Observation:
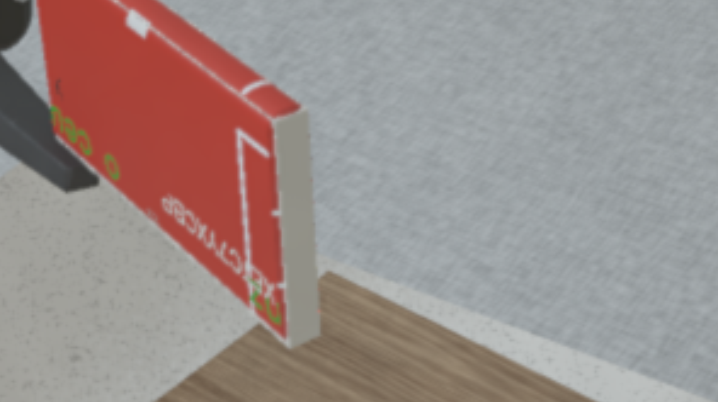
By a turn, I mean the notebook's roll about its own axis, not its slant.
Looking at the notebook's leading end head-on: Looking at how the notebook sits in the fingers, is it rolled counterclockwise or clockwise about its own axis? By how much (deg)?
Counterclockwise, 9.9°
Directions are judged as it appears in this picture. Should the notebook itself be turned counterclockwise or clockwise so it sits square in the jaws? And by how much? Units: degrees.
Clockwise, 9.9°
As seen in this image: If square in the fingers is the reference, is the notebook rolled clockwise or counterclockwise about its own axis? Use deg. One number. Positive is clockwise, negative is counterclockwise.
-9.9
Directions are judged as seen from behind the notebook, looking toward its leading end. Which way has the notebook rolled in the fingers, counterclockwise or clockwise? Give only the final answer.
Clockwise
